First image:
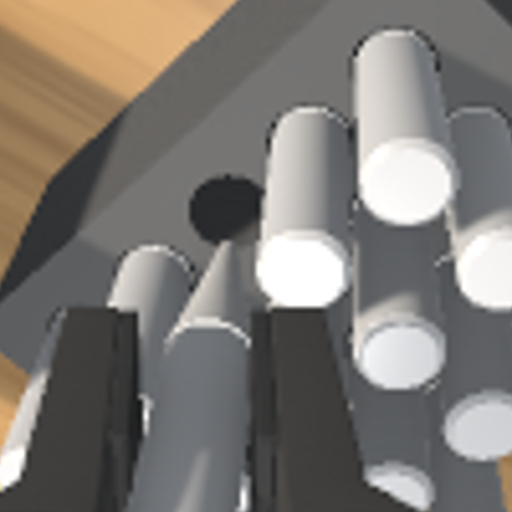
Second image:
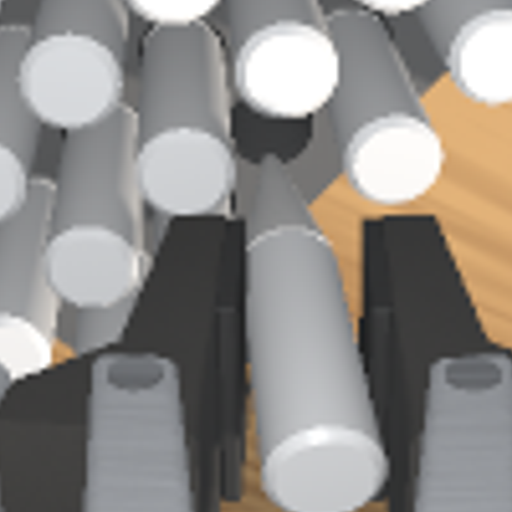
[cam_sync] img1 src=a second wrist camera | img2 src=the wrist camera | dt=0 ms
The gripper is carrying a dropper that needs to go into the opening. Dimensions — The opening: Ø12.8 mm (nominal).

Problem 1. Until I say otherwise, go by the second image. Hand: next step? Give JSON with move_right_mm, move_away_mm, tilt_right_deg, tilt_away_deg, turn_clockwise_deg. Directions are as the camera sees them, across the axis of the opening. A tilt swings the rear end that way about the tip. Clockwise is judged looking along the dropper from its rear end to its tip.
{"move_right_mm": 0.7, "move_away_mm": -0.1, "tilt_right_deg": 0, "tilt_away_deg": 0, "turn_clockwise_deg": 0}
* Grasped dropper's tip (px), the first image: (229, 246)
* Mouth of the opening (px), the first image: (230, 212)
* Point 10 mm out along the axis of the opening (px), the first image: (225, 245)
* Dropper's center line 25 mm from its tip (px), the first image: (212, 344)
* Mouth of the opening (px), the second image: (269, 127)
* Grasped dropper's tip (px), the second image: (270, 161)
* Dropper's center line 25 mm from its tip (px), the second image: (286, 255)
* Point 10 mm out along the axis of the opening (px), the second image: (274, 157)
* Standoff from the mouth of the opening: 11 mm
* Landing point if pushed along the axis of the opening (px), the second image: (264, 128)
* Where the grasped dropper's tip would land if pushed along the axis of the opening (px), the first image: (235, 211)
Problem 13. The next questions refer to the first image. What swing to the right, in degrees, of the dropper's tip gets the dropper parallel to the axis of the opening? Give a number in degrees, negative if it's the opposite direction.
0
